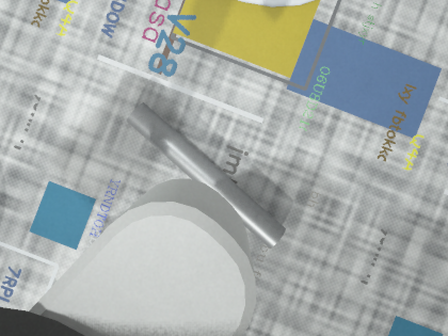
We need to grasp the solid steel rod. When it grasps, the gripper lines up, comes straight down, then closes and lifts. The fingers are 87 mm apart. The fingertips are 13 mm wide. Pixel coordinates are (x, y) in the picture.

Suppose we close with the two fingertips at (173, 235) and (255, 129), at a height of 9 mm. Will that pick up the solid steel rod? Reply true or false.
true
